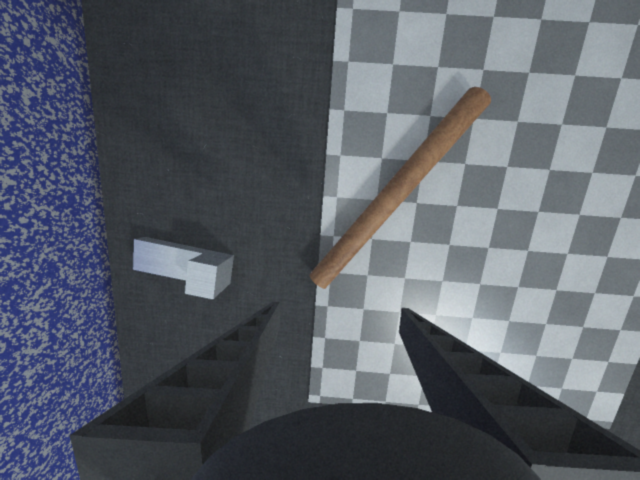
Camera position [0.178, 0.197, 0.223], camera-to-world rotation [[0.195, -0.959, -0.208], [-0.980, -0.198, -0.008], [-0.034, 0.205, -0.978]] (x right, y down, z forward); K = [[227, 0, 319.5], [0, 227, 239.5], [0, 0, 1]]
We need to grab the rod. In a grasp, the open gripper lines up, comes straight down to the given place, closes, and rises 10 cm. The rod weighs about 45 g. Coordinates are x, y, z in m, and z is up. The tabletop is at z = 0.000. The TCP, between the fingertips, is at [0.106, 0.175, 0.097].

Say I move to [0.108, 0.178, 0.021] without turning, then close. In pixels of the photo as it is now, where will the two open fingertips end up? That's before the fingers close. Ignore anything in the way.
[294, 269] and [372, 272]

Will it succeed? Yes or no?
No
